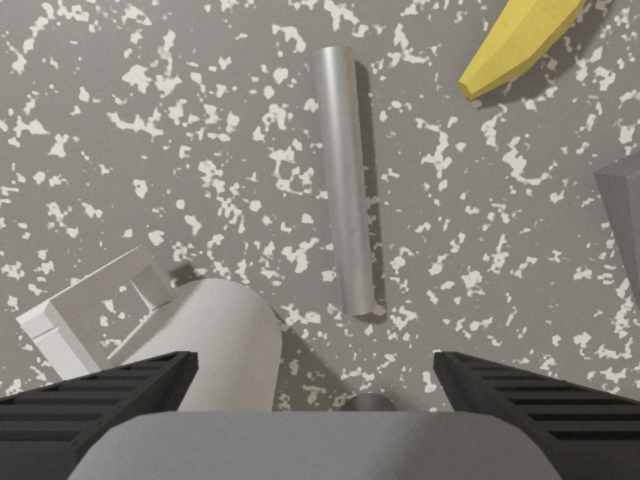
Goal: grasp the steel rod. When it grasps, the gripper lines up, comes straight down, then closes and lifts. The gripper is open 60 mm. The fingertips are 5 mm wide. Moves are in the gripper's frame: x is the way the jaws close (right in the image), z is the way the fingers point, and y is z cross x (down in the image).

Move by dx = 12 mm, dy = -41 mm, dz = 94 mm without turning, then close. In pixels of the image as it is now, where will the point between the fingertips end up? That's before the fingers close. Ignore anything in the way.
(342, 169)

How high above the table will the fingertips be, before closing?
5 mm

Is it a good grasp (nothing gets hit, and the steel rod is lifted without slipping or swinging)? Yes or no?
Yes

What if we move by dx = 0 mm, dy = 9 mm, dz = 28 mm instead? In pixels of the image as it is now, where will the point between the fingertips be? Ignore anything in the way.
(316, 340)

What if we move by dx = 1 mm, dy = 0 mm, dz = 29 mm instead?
(320, 312)

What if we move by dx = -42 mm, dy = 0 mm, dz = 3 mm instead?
(157, 352)

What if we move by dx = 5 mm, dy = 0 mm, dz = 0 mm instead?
(337, 360)

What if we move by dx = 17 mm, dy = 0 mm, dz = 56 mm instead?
(359, 284)

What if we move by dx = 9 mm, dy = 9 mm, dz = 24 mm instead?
(343, 343)

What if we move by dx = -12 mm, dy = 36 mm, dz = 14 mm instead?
(278, 438)
